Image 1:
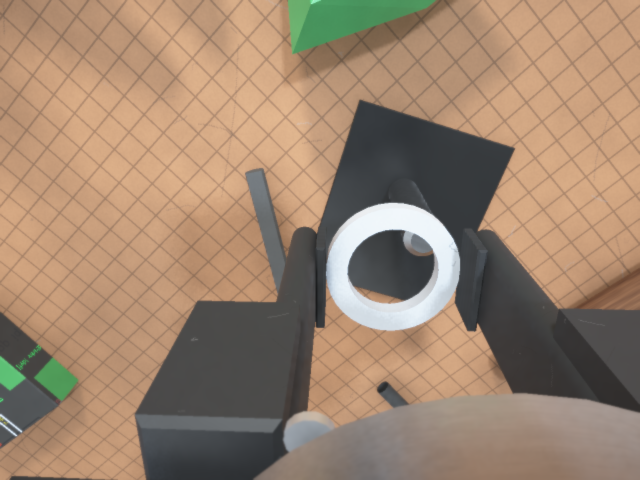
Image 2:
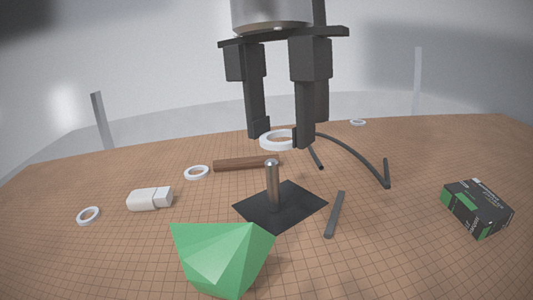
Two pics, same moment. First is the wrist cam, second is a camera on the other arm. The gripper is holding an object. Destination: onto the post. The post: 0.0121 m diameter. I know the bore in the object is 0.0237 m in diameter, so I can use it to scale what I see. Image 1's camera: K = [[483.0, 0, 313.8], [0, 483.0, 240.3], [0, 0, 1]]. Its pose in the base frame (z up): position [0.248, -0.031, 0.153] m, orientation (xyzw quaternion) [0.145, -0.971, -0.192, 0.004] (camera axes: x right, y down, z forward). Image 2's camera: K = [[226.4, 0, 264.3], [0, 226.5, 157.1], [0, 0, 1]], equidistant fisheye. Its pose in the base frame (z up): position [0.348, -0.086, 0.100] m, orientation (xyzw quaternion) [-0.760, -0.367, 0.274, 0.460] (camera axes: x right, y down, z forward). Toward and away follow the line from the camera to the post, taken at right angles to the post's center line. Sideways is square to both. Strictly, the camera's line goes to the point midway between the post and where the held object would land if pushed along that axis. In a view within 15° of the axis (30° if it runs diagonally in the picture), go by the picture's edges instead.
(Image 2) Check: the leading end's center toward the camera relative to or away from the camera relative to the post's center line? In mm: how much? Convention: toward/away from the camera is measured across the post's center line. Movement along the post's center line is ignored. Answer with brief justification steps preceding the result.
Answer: Image 2: leading end at [281, 142], post at [271, 160]
Image 1: leading end at [390, 264], post at [424, 240]
Let g be the gap along the axis, d the offset away from image 2's camera, and s the offset to the right in image 2
s ≈ 9.4 mm
In image 2 it looks 13.6 mm out along the axis: 0.9 g + 0.44 d - 0.01 s = 13.6
In image 1 it looks 2.4 mm out along the axis: 0.41 g + 0.9 d + 0.17 s = 2.4
Solving: g = 19.0 mm, d = -7.8 mm
Answer: 7.8 mm toward
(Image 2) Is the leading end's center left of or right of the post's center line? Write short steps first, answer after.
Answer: Leading end at [281, 142], post at [271, 160]
Gap along the axis ≈ 19.1 mm
Pushed straight on, it lands at [282, 163]
Its miss has a component of 11.2 px right
Scale that way ≈ 1.19 px/mm
Offset = 11.2 / 1.19 = 9.4 mm
Answer: right
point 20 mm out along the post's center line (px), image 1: [436, 268]
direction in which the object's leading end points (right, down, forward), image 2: [0.11, 0.90, 0.43]
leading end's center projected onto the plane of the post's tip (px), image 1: [384, 238]
